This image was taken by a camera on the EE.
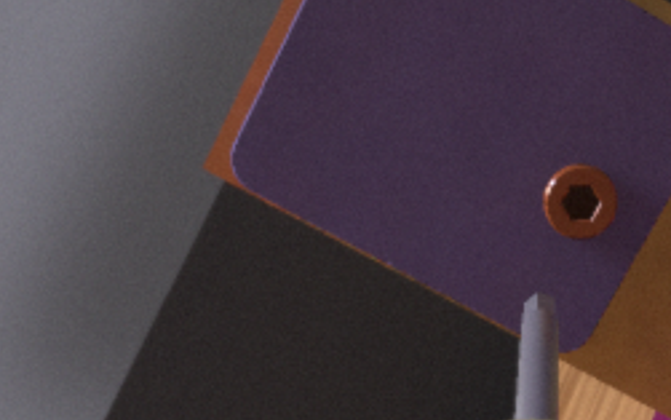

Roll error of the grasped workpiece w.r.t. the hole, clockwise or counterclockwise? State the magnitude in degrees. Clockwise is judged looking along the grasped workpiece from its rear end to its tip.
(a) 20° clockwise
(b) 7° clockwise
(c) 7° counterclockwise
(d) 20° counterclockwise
a
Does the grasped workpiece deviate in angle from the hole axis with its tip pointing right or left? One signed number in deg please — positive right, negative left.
5
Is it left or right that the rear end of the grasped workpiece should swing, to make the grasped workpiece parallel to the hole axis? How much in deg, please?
Right, 5°
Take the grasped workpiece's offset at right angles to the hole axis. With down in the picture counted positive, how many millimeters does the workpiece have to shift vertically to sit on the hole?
-12 mm
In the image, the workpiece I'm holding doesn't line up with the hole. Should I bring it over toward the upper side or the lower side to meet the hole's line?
upper
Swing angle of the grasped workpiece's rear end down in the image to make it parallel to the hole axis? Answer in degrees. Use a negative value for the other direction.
-3
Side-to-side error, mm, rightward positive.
-7 mm
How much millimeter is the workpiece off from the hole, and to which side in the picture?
7 mm to the left
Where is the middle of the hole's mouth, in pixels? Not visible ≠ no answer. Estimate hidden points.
(581, 203)
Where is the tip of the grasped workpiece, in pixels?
(541, 308)
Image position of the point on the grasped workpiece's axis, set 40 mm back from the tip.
(537, 393)
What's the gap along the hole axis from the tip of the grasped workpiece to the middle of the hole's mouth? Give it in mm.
Hard to tell when looking along the axis: about 6 to 33 mm. A side view would settle it.
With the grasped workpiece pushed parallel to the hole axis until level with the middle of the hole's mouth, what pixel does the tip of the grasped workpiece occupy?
(533, 286)
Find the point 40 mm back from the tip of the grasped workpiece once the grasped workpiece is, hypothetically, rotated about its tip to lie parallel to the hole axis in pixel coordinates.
(564, 378)
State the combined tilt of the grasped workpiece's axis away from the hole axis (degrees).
5°
